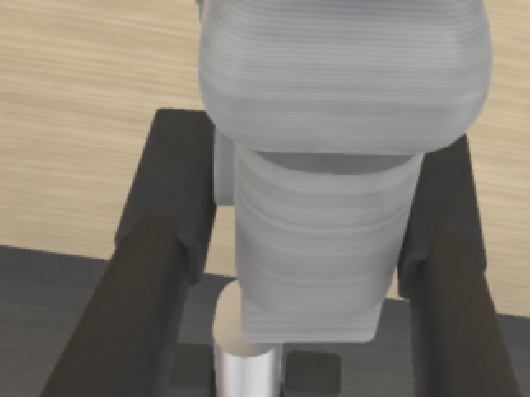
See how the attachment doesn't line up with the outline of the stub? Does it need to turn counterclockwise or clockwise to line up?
clockwise
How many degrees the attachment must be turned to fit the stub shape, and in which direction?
5° clockwise
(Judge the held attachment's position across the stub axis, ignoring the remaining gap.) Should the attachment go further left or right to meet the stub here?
left
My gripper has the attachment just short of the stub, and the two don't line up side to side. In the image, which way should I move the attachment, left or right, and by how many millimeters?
Left, 9 mm
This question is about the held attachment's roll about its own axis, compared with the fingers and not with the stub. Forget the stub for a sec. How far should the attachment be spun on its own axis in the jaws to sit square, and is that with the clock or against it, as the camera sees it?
5 degrees with the clock
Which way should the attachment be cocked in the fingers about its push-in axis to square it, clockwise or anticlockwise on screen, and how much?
clockwise, 5°
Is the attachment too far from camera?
No
